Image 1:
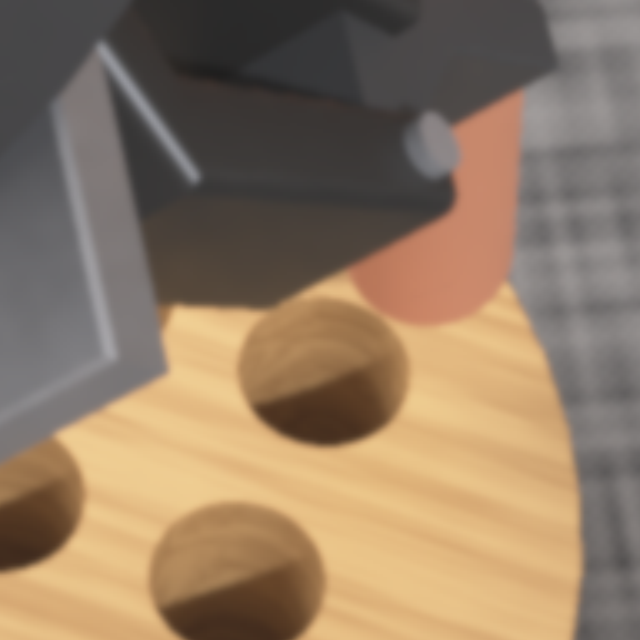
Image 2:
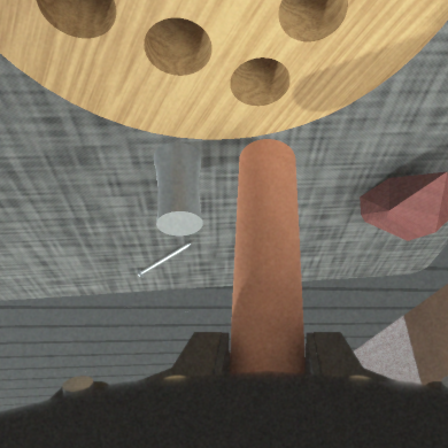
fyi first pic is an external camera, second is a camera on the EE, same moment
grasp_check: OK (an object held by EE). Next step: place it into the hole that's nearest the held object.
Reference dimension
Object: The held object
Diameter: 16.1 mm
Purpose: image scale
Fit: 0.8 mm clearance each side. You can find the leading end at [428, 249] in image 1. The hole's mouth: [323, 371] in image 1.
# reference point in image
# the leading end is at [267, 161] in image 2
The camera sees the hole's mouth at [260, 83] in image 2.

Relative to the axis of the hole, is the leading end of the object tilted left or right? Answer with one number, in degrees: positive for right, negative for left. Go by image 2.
6
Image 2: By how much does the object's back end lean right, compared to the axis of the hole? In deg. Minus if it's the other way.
-6
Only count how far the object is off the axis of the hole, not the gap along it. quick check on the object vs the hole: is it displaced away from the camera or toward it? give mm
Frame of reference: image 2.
away from the camera, 8.3 mm
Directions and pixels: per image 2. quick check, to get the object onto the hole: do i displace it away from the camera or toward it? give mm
toward the camera, 8.3 mm
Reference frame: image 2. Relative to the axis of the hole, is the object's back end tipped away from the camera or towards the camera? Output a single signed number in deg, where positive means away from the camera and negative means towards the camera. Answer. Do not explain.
-8
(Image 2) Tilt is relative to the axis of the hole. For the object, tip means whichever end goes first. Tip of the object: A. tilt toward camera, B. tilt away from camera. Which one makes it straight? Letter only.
A
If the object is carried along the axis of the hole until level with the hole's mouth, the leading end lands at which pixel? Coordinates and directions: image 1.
[404, 361]
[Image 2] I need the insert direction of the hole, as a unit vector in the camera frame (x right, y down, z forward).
[-0.11, -0.89, 0.45]
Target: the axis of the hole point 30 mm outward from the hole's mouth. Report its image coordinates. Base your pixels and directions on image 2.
[272, 164]
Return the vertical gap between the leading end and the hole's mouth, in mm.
21.9
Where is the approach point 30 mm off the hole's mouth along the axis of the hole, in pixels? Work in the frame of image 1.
[350, 216]
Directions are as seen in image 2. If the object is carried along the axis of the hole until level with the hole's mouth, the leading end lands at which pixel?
[259, 104]
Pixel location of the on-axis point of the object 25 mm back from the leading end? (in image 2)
[267, 229]
